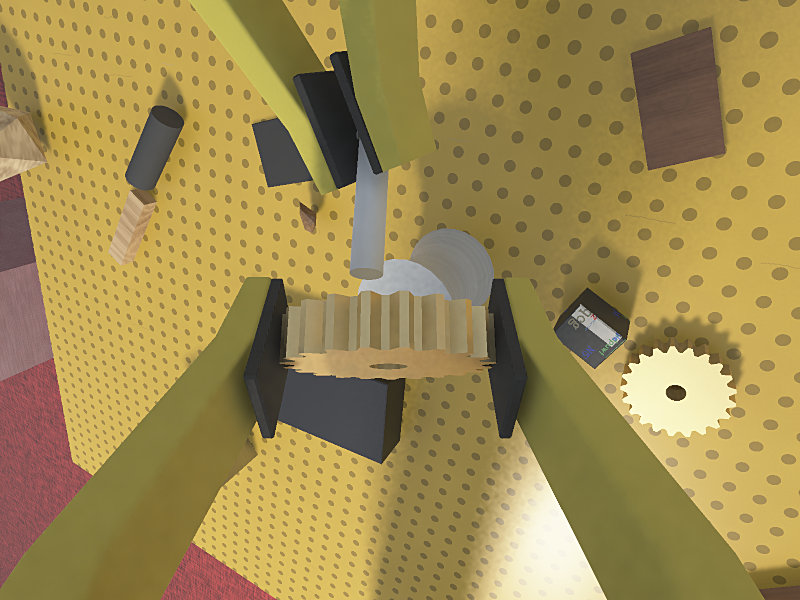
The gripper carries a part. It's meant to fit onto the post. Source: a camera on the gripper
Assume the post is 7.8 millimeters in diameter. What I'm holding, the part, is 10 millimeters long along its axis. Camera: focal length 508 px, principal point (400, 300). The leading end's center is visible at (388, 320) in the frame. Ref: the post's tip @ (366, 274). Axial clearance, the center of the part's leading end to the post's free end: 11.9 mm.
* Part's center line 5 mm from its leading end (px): (388, 343)
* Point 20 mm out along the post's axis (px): (360, 359)
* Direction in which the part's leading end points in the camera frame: [0.00, -0.96, 0.27]
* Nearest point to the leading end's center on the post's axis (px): (363, 324)
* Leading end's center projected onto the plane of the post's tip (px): (391, 268)
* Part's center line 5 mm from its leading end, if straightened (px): (387, 343)
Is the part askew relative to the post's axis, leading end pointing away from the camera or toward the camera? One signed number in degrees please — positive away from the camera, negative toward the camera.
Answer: -2
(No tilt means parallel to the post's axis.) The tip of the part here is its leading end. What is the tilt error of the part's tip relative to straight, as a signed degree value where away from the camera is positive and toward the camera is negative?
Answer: -2°
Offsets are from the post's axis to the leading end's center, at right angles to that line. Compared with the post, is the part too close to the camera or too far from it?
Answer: Too close
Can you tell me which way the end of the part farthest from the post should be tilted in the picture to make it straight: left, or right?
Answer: Left
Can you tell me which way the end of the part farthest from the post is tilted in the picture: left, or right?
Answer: Right
